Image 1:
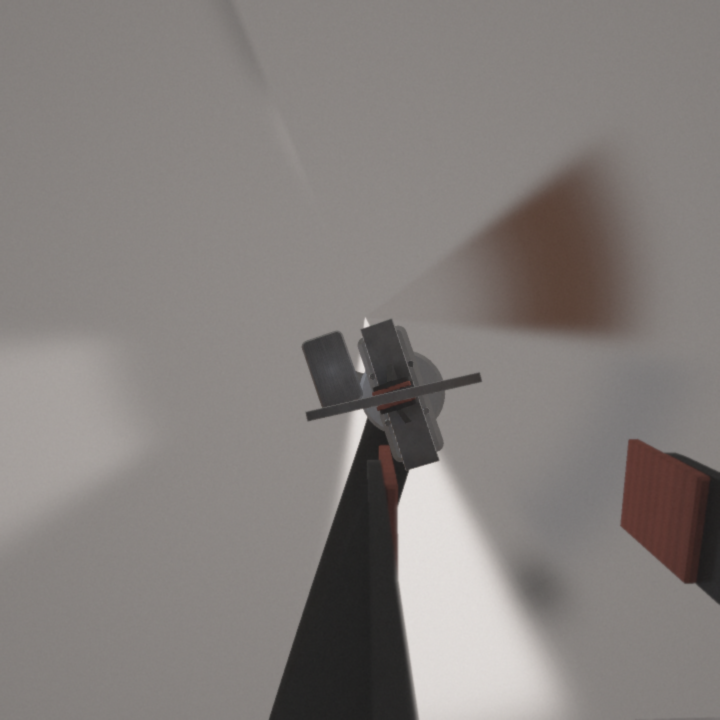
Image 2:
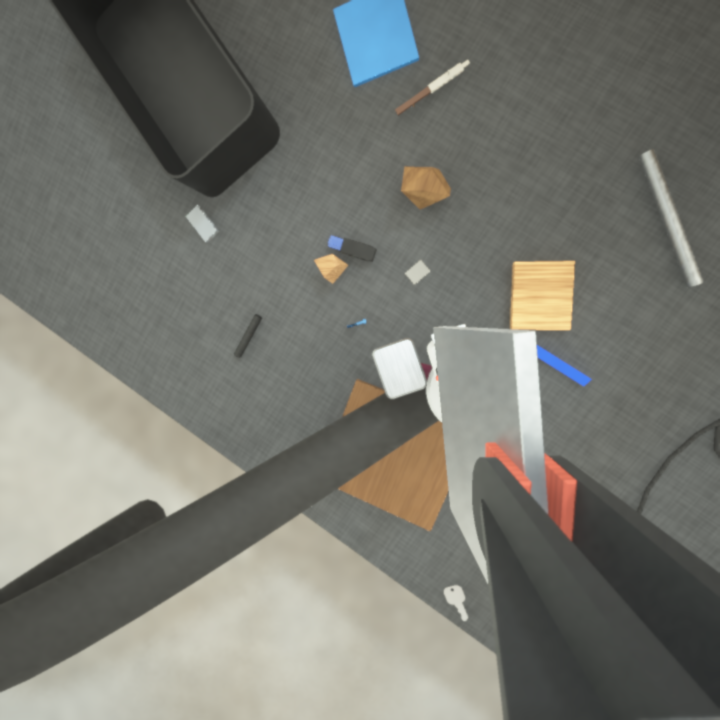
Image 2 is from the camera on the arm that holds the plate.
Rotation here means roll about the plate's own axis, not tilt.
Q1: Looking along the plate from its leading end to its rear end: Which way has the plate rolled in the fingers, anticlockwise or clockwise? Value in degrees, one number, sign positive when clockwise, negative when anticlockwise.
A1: +5
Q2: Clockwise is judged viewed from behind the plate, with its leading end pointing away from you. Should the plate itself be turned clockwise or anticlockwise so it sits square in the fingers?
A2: clockwise
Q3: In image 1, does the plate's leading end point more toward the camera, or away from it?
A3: toward
